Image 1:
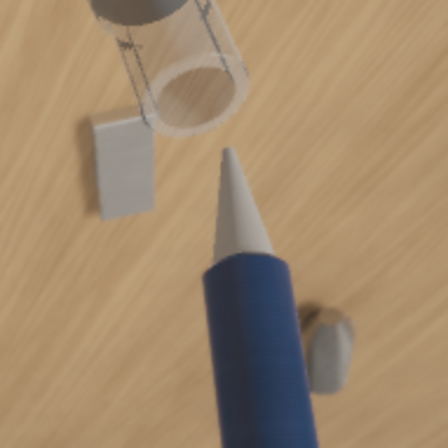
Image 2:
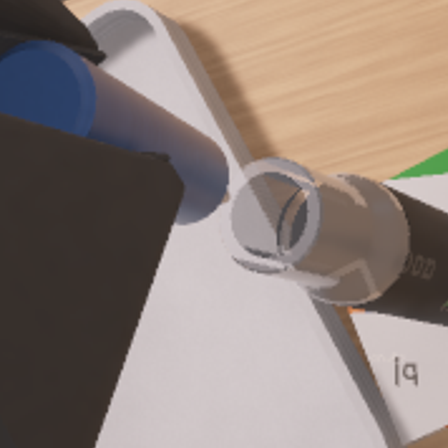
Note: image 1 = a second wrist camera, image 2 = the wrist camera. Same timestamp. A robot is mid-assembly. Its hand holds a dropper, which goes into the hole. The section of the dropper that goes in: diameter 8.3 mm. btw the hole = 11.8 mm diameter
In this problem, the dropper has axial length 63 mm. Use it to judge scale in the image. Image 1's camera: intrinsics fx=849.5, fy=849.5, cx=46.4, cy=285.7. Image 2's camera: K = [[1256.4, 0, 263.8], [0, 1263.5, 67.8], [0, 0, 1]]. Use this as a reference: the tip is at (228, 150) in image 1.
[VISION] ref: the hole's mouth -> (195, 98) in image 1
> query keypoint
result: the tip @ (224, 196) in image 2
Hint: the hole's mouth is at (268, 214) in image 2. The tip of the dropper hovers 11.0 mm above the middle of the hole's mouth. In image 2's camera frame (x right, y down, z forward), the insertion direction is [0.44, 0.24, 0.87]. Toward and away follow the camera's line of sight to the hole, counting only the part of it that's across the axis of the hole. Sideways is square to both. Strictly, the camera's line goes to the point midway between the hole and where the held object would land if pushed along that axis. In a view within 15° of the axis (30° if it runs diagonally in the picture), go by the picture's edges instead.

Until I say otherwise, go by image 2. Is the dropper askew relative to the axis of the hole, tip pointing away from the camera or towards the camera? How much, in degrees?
Away, 13°

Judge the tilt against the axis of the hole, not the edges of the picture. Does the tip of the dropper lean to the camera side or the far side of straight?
It leans to the far side, by 13°.

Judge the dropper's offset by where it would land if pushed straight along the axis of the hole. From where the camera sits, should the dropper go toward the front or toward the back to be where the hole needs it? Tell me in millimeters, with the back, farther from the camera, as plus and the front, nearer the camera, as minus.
-1.4 mm

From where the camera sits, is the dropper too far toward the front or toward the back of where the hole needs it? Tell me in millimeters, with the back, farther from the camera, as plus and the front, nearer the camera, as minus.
+1.4 mm

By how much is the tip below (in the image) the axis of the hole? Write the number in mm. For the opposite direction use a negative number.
-0.4

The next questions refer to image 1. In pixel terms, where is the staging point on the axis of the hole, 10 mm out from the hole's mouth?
(215, 149)

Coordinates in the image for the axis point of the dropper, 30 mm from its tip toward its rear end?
(257, 359)

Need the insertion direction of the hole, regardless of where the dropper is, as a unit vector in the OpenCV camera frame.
[-0.18, -0.81, 0.55]

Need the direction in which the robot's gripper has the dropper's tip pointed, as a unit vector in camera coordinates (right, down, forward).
[-0.03, -0.91, 0.41]

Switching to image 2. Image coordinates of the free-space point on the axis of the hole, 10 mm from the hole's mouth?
(235, 203)

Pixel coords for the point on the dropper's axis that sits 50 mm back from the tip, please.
(87, 130)

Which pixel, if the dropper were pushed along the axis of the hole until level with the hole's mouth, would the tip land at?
(261, 208)

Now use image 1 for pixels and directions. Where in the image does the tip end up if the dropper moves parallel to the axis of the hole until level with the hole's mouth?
(205, 94)

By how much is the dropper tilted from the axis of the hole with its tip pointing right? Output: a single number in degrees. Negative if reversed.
12

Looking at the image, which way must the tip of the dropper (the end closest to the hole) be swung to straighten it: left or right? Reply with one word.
left
